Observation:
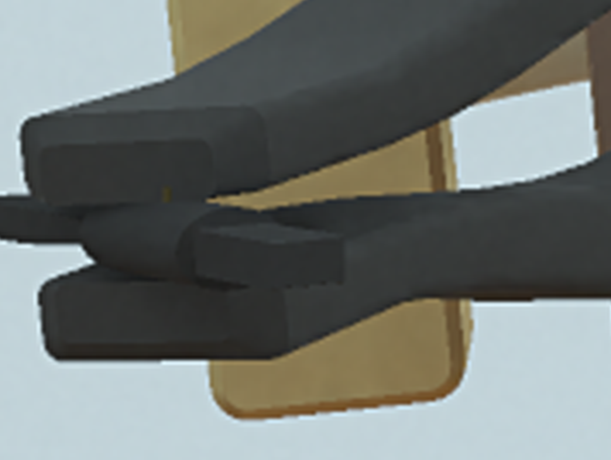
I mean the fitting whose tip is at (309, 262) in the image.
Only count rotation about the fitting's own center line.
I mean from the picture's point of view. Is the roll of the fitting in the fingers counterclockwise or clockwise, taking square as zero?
Clockwise
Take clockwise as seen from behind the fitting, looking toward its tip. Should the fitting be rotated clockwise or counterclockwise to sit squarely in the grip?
Clockwise
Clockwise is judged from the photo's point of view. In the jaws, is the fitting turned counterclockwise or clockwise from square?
Clockwise
